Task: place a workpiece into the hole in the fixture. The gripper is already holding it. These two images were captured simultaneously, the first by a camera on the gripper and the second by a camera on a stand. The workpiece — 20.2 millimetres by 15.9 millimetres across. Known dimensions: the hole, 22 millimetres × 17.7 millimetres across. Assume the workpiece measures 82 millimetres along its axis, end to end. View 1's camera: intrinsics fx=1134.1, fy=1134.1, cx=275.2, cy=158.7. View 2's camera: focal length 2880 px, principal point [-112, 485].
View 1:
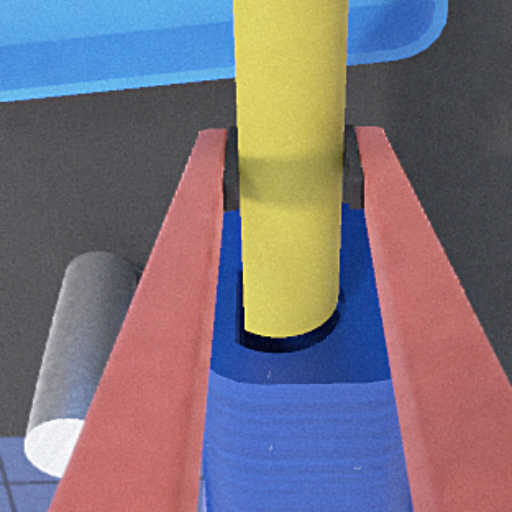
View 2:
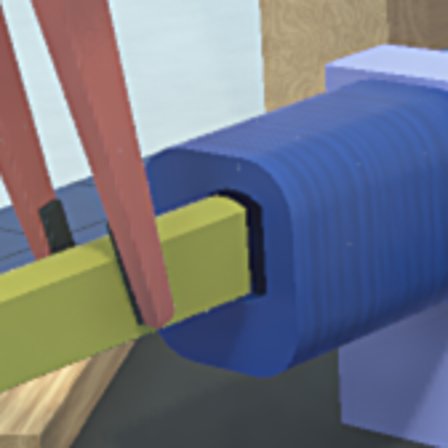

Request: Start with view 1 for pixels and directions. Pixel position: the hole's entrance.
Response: [278, 303]

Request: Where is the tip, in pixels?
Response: [279, 298]

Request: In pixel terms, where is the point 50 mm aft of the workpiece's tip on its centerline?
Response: [277, 51]

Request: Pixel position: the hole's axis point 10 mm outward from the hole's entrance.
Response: [277, 260]

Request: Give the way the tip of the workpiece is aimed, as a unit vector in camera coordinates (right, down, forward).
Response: [0.01, 0.79, 0.61]

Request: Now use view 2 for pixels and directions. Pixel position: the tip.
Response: [229, 245]

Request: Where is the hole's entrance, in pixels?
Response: [236, 246]

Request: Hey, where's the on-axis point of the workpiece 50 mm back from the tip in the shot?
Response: [45, 316]

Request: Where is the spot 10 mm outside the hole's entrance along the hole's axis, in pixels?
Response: [201, 260]

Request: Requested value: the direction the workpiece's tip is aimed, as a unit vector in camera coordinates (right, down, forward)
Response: [0.75, -0.31, 0.59]

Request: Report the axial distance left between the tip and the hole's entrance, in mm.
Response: 1.8 mm

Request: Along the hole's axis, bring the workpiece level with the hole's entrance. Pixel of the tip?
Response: [235, 243]

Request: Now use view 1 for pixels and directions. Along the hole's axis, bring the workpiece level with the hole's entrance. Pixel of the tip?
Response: [279, 305]

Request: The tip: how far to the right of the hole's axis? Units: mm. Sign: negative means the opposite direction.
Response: +0.2

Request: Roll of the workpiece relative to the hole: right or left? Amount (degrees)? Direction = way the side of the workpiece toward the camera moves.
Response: 0°

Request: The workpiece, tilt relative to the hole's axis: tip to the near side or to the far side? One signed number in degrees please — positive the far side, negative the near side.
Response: 0
